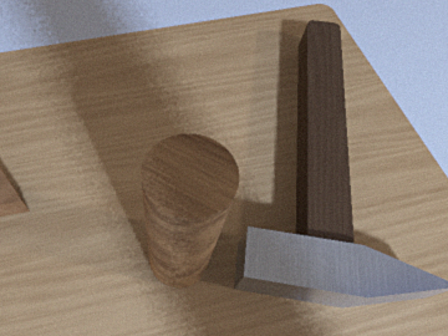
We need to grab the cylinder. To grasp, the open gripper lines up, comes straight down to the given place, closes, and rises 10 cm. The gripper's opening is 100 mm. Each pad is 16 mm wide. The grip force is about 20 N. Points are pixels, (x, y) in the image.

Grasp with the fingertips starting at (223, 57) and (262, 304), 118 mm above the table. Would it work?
No.
